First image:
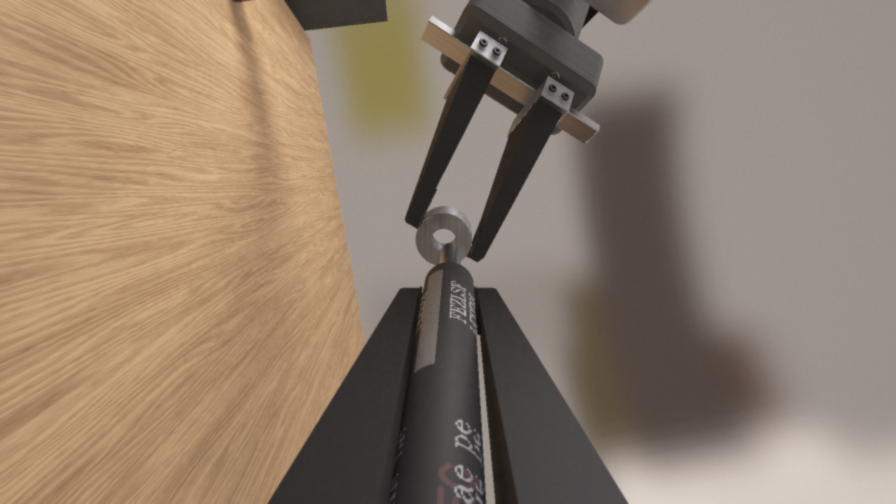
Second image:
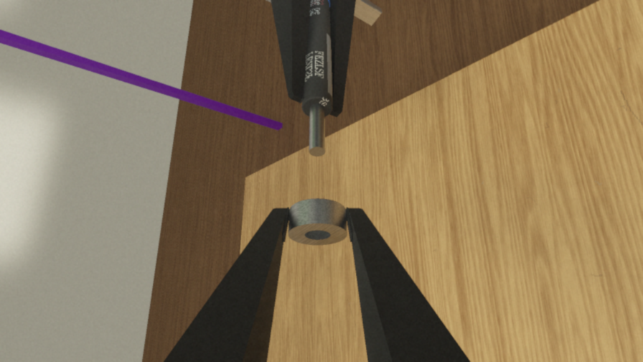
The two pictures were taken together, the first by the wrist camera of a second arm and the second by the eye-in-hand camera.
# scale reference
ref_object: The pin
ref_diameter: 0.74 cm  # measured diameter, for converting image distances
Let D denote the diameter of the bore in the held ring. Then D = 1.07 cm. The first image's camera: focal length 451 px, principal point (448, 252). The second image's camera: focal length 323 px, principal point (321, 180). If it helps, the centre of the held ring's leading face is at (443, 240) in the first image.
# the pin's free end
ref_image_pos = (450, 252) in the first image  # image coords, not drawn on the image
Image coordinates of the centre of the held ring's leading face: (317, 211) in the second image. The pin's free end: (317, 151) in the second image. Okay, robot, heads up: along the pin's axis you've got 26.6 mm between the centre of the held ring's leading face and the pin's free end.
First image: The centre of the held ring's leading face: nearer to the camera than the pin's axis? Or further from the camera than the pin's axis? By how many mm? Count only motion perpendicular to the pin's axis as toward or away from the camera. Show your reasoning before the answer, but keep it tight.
The first image: leading end at (443, 240), pin at (450, 252)
The second image: leading end at (317, 211), pin at (317, 151)
Let g be the gap along the axis, d the offset away from the first image's camera, and s the offset to the right in the first image
s ≈ -3.2 mm
In the first image it looks 4.7 mm out along the axis: 0.38 g - 0.93 d - 0.02 s = 4.7
In the second image it looks 25.5 mm out along the axis: 0.81 g + 0.53 d - 0.26 s = 25.5
Solving: g = 26.6 mm, d = 5.9 mm
Final answer: 5.9 mm further
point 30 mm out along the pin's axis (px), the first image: (452, 225)
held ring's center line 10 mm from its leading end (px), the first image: (444, 232)
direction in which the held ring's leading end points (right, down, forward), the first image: [-0.03, 0.38, -0.93]
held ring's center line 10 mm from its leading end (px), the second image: (317, 233)
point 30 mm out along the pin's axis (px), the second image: (316, 211)
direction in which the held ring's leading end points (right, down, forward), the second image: [0.00, -0.86, 0.51]
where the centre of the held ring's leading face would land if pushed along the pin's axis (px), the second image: (317, 160)
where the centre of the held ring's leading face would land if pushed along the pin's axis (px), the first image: (441, 265)
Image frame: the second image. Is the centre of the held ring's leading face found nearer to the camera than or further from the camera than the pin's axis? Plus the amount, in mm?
6.7 mm further
